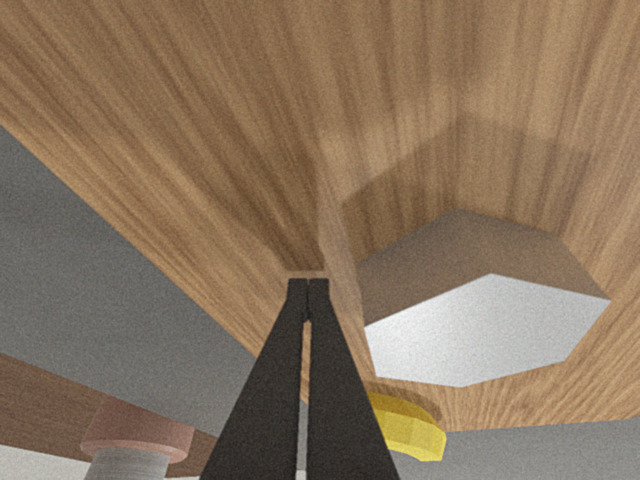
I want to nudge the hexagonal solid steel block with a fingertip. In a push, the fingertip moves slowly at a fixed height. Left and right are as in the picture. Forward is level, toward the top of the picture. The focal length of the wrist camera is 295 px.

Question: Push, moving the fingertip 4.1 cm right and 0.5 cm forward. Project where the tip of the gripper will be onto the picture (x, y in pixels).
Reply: (420, 276)

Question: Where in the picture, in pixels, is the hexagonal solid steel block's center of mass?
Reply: (458, 311)

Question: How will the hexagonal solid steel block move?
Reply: It slides, and turns clockwise by about 20° (seen from above).

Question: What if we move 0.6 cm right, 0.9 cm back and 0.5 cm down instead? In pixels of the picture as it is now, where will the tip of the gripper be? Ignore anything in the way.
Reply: (325, 288)
